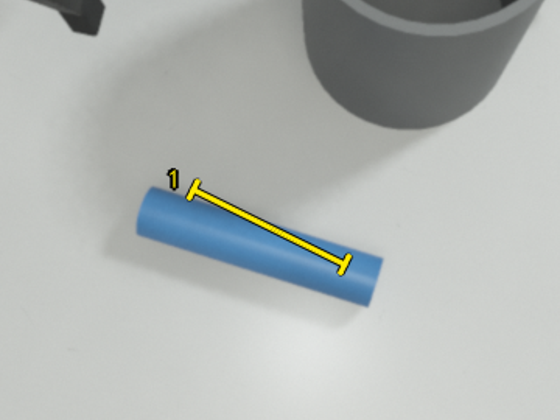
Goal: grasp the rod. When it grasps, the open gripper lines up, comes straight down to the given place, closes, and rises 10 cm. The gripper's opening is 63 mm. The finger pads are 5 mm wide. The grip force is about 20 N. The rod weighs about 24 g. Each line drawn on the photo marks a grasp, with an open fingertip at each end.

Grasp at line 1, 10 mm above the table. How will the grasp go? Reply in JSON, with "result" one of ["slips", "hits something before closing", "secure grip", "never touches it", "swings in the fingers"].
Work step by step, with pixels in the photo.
Open fingertips: (193, 189) and (344, 264)
Way in: a finger hits the rod at (342, 269).
Answer: {"result": "hits something before closing"}
